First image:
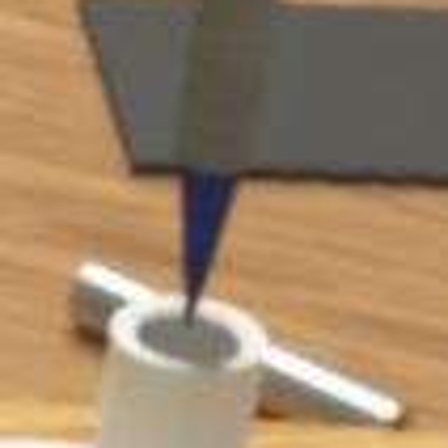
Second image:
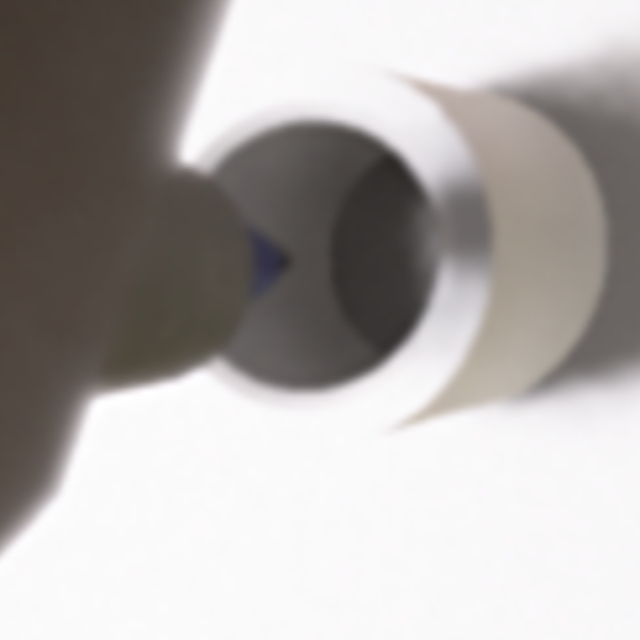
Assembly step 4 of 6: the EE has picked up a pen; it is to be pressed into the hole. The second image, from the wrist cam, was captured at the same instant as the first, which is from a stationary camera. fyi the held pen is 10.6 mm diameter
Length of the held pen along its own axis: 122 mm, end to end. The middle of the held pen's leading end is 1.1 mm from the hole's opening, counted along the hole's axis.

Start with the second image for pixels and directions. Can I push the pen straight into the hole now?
Yes. It's lined up and straight, so push it straight in.
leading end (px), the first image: (188, 323)
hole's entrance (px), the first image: (189, 334)
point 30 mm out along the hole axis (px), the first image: (222, 133)
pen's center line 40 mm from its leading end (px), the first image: (228, 51)
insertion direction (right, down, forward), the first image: [-0.07, 0.82, 0.57]
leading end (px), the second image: (281, 260)
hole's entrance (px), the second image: (303, 257)
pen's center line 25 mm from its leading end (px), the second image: (145, 272)
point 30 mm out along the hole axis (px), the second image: (144, 262)
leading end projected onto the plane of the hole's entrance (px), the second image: (286, 260)
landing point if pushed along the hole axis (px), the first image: (187, 330)
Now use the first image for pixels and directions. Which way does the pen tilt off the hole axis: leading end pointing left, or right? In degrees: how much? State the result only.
right, 0.8 degrees
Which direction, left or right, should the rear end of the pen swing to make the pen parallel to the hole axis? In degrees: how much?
right, 0.8 degrees
